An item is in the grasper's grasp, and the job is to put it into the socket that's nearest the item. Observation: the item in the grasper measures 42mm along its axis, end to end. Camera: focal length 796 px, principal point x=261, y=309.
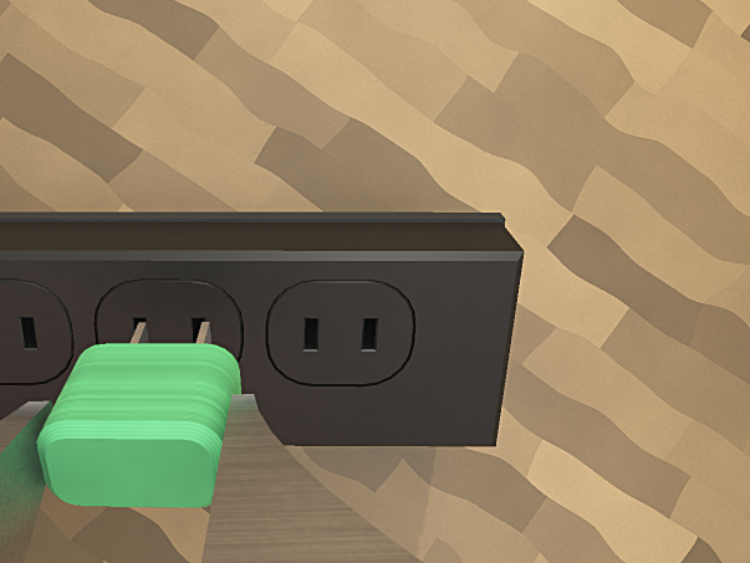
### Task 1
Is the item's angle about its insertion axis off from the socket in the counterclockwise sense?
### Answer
Yes.

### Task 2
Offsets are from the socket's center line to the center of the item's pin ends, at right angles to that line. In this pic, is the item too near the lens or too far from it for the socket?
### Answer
Too near

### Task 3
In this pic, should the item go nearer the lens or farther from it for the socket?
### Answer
Farther

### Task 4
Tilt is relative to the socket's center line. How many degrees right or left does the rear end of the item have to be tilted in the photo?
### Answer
2° right.

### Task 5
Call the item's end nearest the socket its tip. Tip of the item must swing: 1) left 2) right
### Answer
1

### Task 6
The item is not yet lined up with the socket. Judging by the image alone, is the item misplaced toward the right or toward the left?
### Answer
Toward the right

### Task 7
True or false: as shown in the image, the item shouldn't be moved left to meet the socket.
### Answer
False

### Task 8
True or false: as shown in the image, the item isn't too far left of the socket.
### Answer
True

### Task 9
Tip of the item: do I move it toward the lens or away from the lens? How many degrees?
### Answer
Away from the lens, 5°
